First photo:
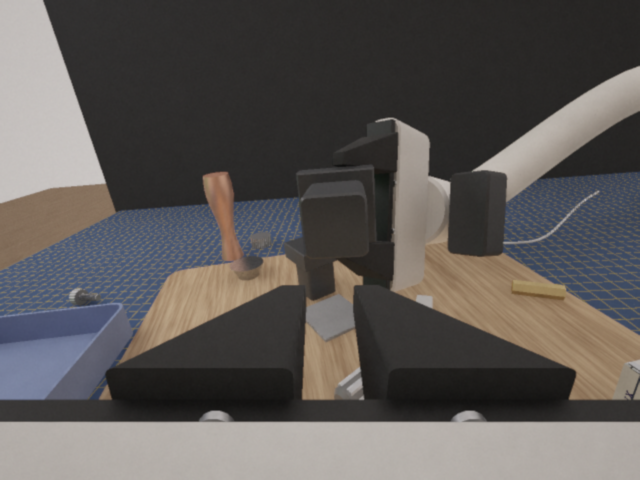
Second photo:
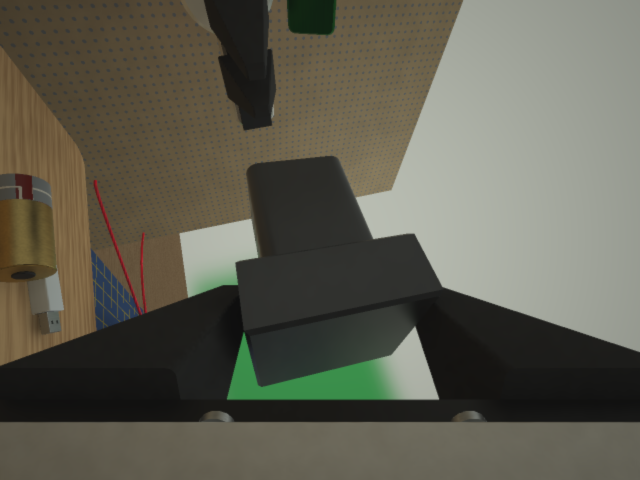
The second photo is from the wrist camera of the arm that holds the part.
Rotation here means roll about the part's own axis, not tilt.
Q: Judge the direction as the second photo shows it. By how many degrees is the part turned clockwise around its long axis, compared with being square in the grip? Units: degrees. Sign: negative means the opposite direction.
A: 5
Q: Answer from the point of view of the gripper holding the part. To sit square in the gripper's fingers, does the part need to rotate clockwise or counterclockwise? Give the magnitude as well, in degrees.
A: Counterclockwise, 5°
